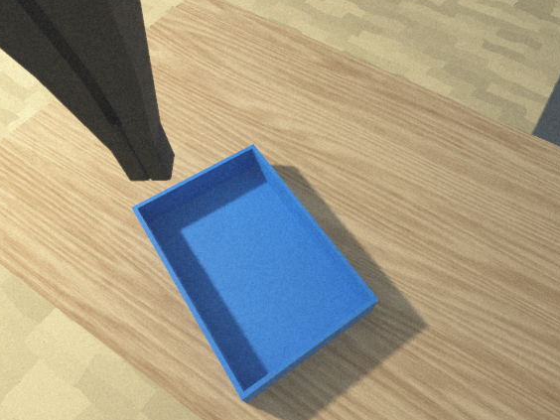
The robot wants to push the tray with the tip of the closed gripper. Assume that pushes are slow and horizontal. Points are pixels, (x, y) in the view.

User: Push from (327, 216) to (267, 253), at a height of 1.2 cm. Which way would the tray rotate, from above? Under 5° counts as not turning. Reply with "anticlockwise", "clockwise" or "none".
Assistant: none

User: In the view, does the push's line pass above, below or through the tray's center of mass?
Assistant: Through it

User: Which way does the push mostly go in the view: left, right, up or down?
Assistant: left
